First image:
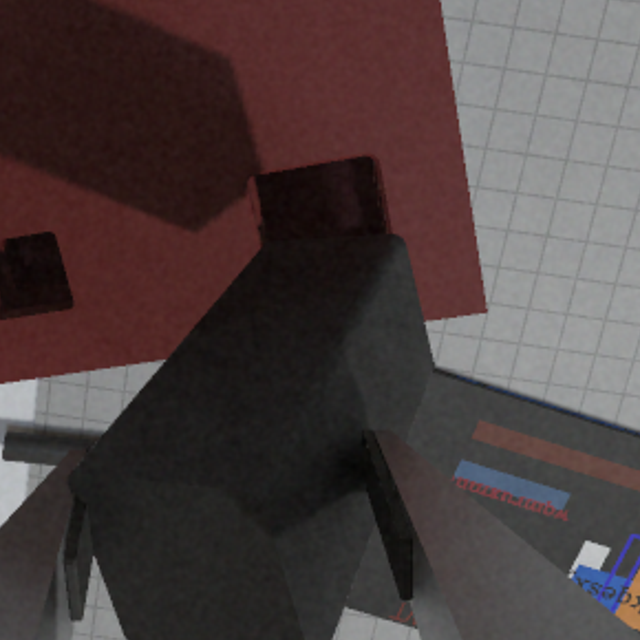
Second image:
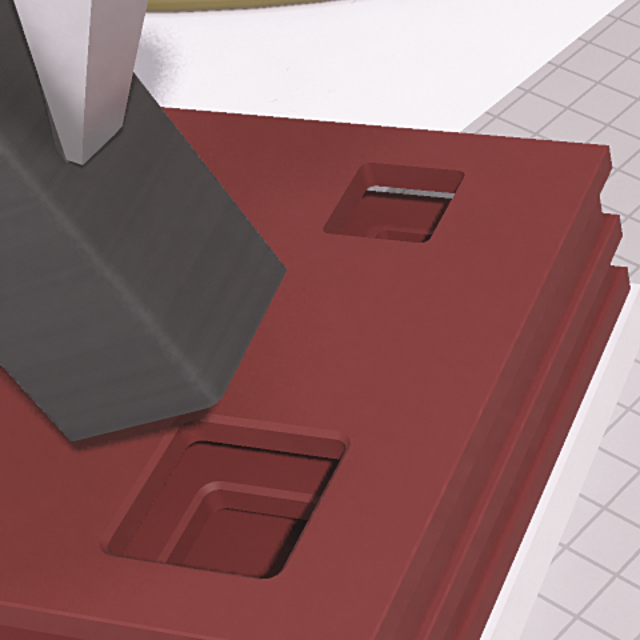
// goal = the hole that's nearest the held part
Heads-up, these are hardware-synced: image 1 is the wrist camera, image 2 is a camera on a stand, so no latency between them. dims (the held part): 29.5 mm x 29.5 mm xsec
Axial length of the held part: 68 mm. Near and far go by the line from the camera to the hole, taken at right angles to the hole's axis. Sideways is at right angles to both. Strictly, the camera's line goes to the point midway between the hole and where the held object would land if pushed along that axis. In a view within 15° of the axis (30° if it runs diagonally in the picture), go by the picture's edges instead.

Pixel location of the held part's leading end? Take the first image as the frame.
(346, 305)
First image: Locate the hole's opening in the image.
(320, 227)
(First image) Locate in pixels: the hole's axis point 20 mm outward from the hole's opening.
(324, 261)
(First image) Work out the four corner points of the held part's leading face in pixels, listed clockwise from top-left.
(260, 241), (403, 233), (436, 372), (296, 369)
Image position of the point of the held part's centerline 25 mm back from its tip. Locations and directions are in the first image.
(302, 380)
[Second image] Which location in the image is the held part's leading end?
(178, 352)
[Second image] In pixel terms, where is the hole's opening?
(226, 491)
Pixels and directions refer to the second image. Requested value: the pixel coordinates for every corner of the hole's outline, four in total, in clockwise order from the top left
(183, 414), (349, 437), (274, 576), (100, 548)
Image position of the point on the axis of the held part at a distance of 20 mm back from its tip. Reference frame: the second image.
(95, 254)
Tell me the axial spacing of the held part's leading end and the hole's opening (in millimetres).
34.3
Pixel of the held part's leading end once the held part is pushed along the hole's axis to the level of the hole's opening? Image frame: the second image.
(234, 512)
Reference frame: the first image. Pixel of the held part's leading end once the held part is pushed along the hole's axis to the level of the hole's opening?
(336, 240)
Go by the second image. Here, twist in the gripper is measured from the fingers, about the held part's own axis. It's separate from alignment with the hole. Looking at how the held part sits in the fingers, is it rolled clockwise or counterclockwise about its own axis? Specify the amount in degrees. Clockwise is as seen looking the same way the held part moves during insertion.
13° counterclockwise
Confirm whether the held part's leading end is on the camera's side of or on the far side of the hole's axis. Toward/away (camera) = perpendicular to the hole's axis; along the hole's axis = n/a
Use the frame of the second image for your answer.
camera's side
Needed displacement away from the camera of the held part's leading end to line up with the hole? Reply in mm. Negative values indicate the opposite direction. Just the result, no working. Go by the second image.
4.9
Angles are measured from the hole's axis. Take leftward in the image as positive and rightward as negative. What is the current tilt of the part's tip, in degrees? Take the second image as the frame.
-18°
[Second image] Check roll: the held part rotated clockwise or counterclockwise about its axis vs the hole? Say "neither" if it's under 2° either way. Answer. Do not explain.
counterclockwise
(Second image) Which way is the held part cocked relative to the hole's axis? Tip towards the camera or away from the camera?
towards
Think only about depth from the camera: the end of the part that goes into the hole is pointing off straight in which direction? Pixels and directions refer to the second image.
Toward the camera
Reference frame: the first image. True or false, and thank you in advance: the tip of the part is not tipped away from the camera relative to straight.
True
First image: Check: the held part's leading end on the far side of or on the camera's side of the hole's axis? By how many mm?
3.7 mm to the far side
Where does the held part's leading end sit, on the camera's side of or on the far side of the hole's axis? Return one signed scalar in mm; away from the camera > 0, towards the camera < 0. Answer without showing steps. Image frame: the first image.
3.7
